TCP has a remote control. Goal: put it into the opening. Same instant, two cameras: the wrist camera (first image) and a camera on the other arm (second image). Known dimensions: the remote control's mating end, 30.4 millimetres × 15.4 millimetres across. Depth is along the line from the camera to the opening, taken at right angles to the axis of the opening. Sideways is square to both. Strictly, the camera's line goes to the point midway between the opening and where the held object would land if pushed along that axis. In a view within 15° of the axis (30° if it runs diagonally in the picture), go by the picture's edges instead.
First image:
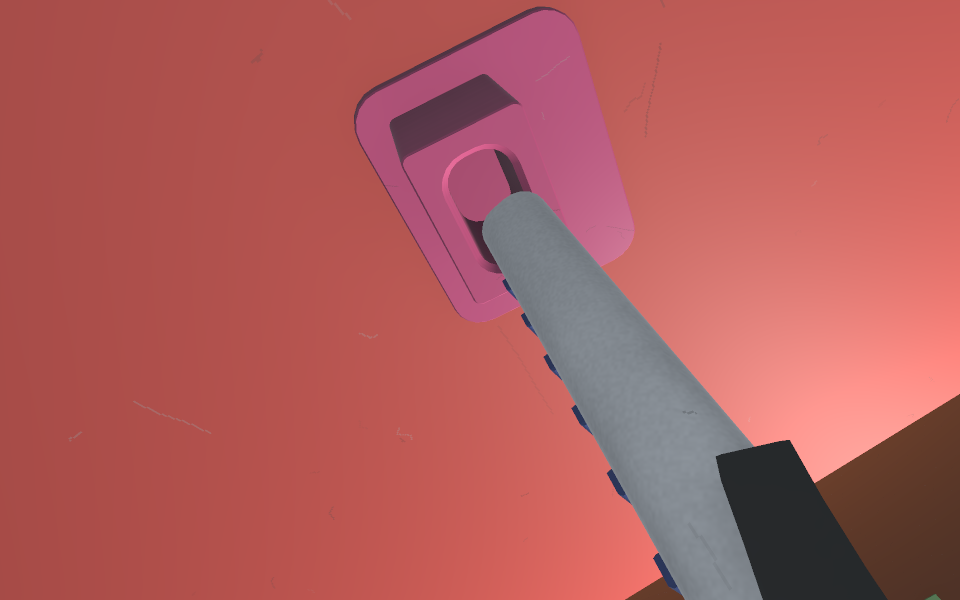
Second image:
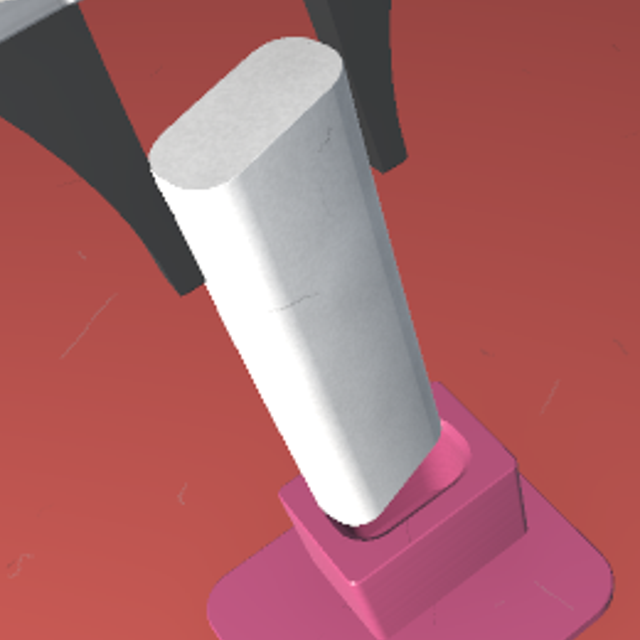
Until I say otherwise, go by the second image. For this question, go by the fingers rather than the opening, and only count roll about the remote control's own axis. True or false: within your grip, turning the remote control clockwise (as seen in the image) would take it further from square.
False
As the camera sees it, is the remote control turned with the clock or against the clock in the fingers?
against
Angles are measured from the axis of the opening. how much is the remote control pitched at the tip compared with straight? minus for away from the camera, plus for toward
-2°
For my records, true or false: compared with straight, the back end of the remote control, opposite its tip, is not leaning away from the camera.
True
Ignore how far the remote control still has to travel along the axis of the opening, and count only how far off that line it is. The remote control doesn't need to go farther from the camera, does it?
Yes, it does.
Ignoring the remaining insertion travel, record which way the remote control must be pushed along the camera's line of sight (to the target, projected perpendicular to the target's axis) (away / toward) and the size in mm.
Away, 5.2 mm
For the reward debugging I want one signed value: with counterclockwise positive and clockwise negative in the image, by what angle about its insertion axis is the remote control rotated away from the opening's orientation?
16°
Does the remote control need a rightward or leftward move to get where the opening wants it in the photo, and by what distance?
Rightward, 2.2 mm
